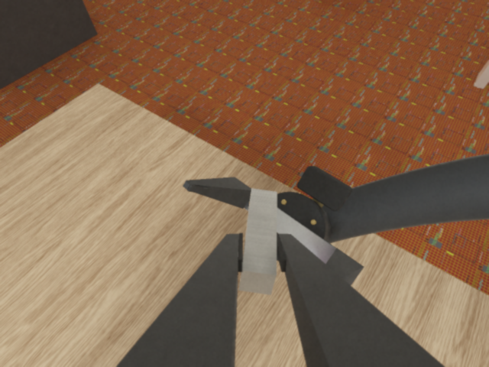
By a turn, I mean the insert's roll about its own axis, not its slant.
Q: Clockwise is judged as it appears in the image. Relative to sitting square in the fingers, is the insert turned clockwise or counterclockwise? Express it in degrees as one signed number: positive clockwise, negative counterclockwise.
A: 6
